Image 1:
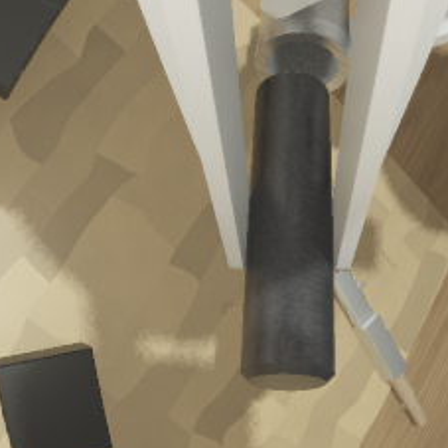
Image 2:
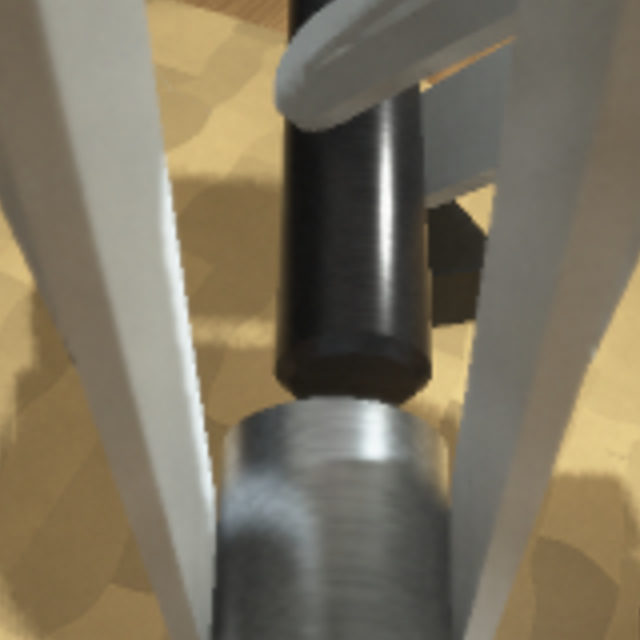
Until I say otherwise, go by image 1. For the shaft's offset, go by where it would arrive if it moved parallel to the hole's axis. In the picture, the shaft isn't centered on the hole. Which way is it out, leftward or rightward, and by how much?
Leftward, 2 mm

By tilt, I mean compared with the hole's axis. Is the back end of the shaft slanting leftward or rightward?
It slants rightward.

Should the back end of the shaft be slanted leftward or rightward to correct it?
It should be slanted leftward.
